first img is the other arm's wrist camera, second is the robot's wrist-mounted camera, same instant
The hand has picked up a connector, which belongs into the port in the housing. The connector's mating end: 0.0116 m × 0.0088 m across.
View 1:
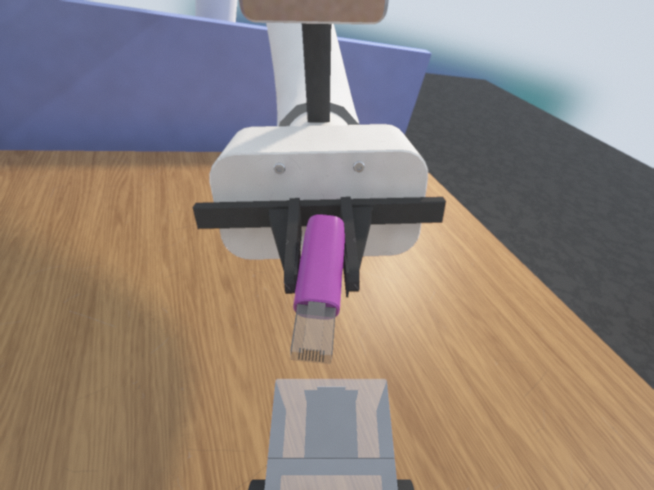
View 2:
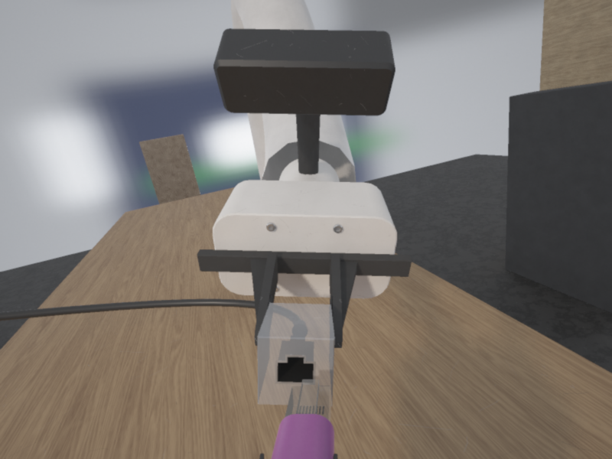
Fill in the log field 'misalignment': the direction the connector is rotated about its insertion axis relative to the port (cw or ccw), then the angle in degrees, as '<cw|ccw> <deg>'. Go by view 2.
ccw 5
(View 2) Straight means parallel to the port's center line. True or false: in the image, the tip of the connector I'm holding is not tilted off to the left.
True
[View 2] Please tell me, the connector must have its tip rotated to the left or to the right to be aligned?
To the left.
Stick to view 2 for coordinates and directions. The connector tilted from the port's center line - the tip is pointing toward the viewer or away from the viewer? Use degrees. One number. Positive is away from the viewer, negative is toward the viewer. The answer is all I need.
0
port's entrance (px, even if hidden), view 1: [331, 395]
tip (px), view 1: [310, 358]
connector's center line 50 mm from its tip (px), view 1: [325, 227]
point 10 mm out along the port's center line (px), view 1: [331, 358]
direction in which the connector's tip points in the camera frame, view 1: [-0.07, 0.77, -0.64]
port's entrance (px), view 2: [295, 372]
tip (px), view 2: [311, 395]
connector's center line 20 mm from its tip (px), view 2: [304, 447]
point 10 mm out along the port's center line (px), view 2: [293, 391]
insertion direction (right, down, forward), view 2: [0.02, -0.16, 0.99]
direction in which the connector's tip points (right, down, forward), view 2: [0.09, -0.16, 0.98]
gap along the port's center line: 10.3 mm
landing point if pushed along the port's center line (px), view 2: [312, 375]
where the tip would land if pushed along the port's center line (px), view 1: [309, 396]
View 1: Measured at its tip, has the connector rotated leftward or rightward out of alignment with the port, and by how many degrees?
Leftward, 4°
